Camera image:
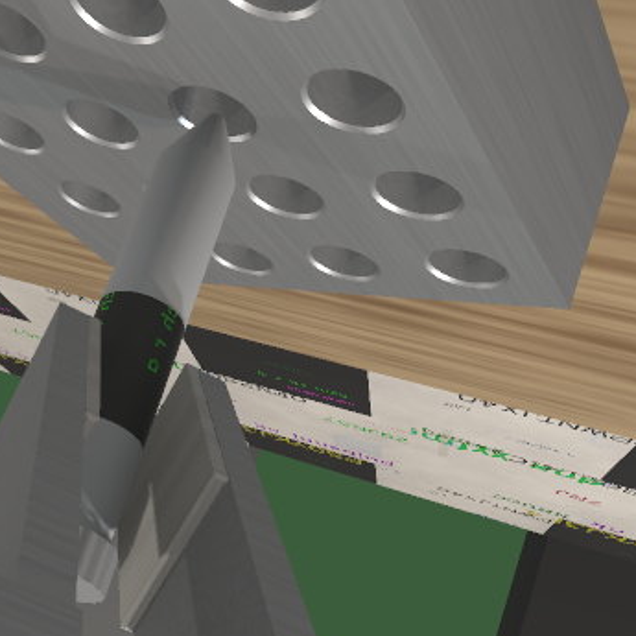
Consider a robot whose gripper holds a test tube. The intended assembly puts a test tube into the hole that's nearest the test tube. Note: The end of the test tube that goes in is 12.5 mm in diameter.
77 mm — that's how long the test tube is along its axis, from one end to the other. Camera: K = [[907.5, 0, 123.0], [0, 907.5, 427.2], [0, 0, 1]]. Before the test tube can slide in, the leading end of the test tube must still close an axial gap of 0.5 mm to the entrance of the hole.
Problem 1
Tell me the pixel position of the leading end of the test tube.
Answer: (215, 120)

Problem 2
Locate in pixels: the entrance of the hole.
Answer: (211, 115)

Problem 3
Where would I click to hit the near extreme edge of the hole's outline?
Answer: (219, 93)

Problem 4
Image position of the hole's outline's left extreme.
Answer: (171, 99)

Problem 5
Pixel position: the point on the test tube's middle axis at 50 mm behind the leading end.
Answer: (114, 390)

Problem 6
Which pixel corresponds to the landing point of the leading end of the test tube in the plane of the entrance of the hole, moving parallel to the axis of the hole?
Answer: (216, 117)

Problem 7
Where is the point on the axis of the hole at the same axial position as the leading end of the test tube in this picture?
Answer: (210, 118)

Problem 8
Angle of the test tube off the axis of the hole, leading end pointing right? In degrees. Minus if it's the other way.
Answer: 0

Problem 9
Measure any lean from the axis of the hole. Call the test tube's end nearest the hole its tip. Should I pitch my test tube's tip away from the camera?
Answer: No.

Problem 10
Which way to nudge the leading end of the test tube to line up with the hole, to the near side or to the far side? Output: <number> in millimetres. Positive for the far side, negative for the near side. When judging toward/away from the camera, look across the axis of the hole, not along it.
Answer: 0

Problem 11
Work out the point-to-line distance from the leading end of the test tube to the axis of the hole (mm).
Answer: 1 mm
